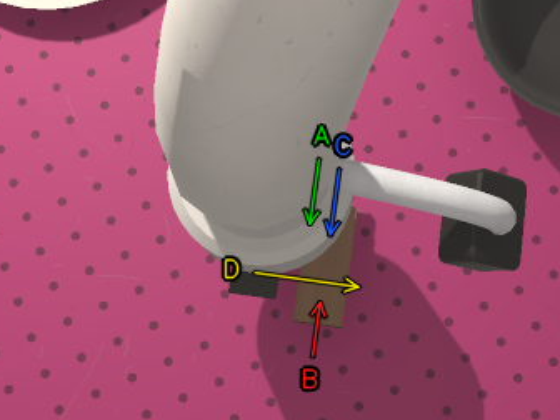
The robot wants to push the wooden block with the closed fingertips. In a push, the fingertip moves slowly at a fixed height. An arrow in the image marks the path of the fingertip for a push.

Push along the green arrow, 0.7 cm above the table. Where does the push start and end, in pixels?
From (319, 158) to (309, 224)

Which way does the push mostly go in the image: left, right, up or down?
down

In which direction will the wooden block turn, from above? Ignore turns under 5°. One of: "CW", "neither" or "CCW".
CCW
